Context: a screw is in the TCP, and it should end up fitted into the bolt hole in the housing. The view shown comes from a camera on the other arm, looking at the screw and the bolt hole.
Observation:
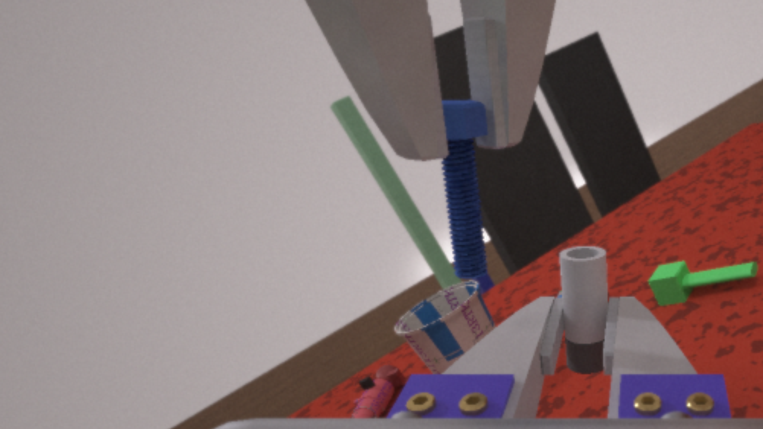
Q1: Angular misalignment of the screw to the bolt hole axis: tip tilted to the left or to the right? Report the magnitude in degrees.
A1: 0.3° left
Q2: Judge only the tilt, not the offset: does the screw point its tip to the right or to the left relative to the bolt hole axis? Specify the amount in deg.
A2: 0.3° left
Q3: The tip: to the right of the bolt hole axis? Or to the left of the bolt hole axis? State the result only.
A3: left
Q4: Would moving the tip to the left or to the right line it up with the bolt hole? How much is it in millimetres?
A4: 21.6 mm right
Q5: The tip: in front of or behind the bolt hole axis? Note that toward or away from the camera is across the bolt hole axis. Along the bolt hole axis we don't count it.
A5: in front
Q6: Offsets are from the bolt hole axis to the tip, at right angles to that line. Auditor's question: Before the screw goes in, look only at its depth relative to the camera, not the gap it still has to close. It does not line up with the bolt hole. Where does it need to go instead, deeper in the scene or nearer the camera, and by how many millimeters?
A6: Deeper in the scene, 10.5 mm
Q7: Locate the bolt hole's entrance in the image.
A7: (582, 253)
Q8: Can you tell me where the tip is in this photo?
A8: (471, 273)
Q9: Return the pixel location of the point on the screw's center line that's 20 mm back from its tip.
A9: (459, 165)
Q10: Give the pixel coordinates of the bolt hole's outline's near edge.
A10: (584, 258)
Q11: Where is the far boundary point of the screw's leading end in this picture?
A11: (472, 268)
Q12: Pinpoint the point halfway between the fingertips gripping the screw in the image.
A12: (463, 152)
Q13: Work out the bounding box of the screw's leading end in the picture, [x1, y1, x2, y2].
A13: [455, 267, 487, 279]
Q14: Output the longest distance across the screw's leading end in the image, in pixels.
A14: 32
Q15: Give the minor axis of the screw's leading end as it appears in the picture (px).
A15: 11
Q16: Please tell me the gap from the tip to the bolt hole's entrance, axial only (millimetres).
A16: 1.3
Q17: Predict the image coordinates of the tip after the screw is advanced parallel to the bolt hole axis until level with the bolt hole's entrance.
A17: (472, 279)
